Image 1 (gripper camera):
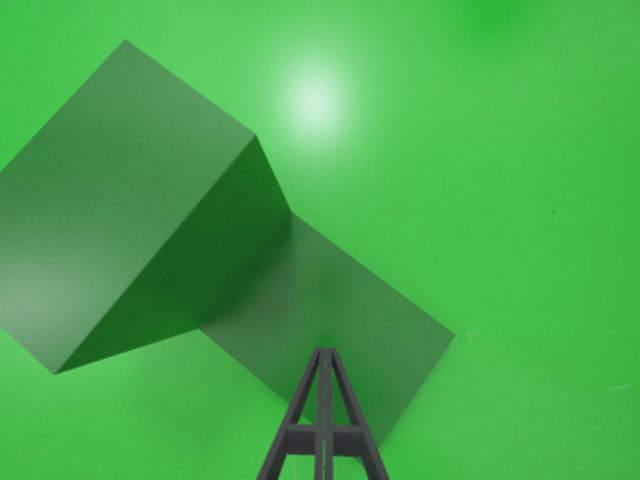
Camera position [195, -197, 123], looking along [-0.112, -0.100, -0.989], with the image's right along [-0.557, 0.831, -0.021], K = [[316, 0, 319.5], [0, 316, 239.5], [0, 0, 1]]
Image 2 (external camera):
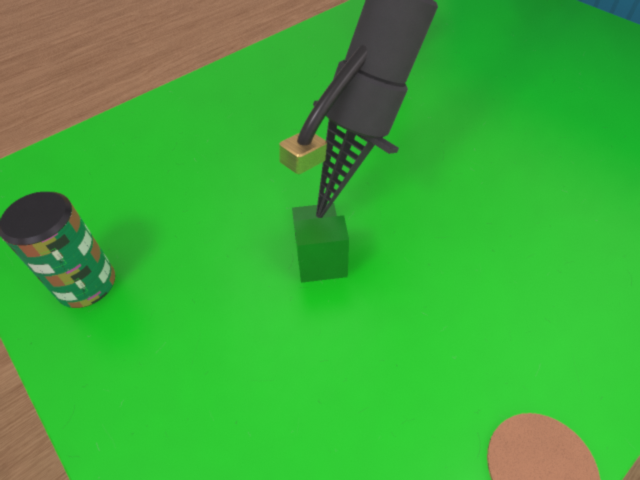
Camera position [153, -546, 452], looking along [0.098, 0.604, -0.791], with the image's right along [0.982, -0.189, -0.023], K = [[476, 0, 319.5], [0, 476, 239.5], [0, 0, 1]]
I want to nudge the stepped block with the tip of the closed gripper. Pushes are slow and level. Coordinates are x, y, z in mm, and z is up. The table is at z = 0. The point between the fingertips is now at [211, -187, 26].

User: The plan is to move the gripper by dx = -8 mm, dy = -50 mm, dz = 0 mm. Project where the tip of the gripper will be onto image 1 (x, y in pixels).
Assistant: [207, 239]

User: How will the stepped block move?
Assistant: It slides along with almost no turn.

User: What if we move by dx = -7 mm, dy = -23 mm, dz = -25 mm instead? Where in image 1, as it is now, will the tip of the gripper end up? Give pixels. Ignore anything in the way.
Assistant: [286, 291]

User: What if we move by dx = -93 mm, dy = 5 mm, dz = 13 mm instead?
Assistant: [519, 93]

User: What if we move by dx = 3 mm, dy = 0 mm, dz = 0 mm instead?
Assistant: [320, 361]

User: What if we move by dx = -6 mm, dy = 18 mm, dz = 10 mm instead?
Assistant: [395, 383]

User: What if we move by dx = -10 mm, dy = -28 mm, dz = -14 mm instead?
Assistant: [275, 274]

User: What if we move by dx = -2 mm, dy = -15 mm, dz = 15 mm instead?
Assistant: [282, 325]
